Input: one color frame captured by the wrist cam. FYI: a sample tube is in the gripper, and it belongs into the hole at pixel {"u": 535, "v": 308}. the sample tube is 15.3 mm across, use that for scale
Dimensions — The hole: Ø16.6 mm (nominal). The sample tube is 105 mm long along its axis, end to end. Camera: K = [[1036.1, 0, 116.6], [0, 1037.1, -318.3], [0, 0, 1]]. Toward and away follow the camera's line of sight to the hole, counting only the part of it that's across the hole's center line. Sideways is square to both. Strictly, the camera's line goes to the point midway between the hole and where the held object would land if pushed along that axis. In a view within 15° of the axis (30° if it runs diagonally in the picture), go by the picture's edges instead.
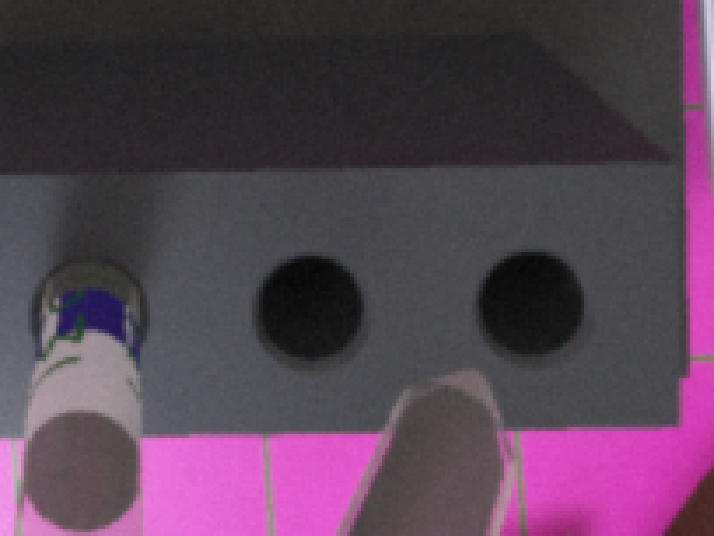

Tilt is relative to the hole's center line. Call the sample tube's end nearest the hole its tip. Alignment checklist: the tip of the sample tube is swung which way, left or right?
right

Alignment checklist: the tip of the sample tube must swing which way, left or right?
left

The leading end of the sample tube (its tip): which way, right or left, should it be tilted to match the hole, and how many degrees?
Left, 26°

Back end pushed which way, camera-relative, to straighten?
Away from the camera.

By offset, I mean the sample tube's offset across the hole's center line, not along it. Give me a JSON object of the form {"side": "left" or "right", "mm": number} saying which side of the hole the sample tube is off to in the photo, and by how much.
{"side": "left", "mm": 13.2}

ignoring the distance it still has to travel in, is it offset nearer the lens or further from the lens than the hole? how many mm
nearer the lens, 8.5 mm

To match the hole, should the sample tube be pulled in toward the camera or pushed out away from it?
Pushed out

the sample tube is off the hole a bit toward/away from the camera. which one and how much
toward, 8.5 mm
